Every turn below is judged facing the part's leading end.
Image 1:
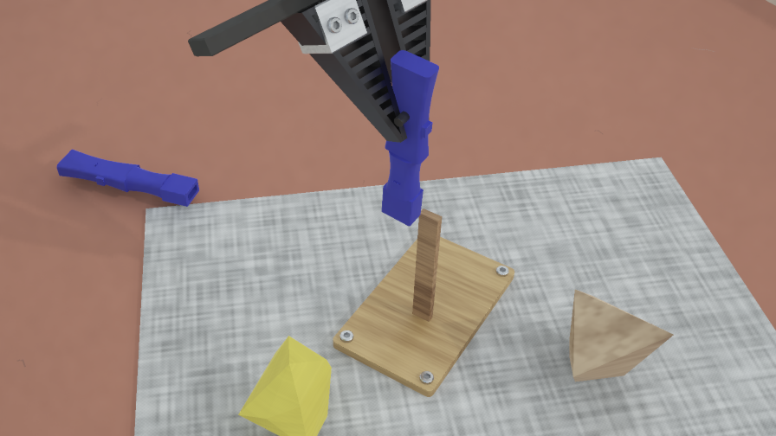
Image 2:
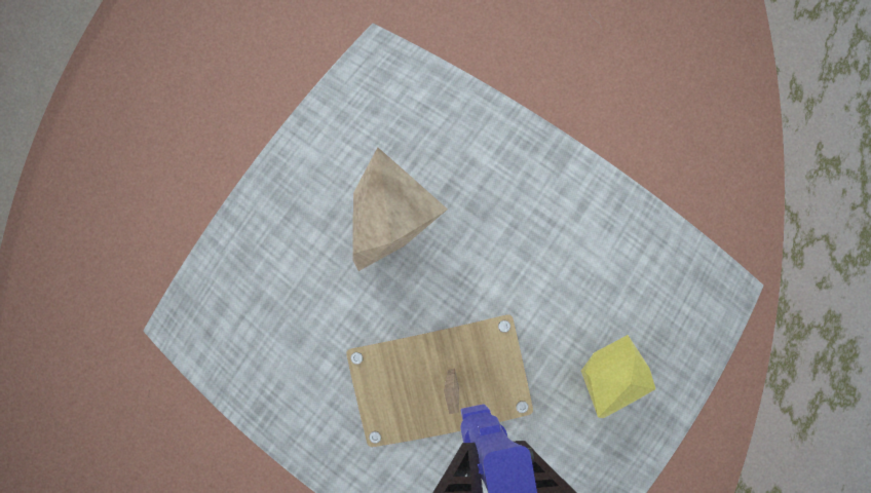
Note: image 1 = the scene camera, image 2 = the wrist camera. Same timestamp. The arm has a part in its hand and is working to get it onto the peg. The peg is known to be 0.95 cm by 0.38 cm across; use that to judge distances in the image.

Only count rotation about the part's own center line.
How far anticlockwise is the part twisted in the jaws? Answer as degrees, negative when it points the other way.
-10
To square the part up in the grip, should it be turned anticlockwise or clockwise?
anticlockwise
